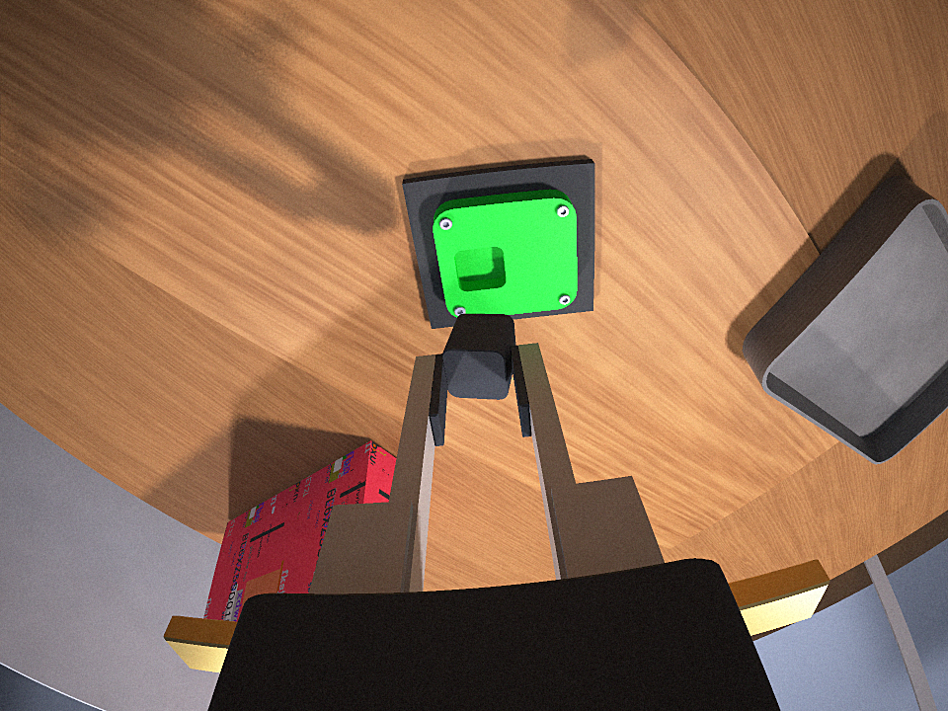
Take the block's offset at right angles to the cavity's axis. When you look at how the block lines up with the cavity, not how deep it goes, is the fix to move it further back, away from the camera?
Yes
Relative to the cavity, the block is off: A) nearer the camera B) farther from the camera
A
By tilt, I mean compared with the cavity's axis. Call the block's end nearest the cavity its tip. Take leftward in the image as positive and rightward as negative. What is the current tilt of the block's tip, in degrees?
-13°
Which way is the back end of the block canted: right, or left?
It's canted left.
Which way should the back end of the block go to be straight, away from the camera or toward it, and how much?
Away from the camera, 4 degrees.
